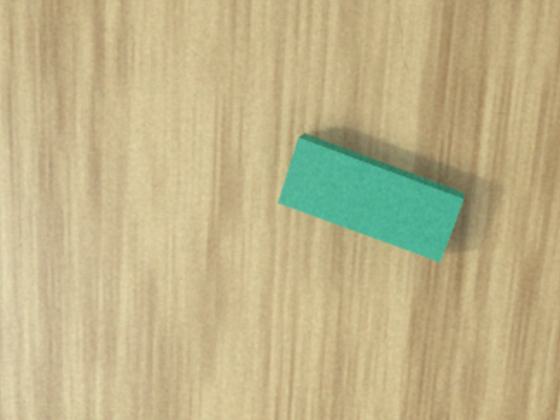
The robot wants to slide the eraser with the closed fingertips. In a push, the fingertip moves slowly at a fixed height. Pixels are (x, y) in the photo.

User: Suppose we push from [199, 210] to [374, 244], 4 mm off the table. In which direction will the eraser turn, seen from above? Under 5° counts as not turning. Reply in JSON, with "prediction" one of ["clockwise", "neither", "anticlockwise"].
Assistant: {"prediction": "neither"}
